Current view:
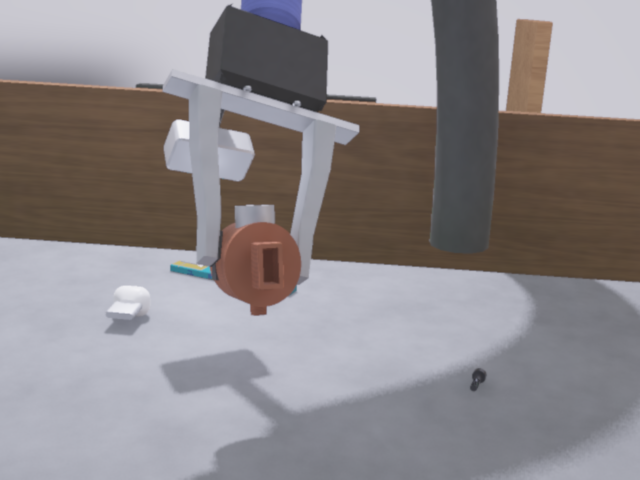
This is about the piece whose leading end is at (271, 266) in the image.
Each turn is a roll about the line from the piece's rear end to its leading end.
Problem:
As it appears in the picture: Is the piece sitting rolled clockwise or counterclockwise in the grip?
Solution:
Counterclockwise
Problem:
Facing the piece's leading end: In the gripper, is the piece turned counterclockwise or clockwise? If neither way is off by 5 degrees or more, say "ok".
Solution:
Counterclockwise
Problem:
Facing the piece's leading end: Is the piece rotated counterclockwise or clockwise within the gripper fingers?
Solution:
Counterclockwise
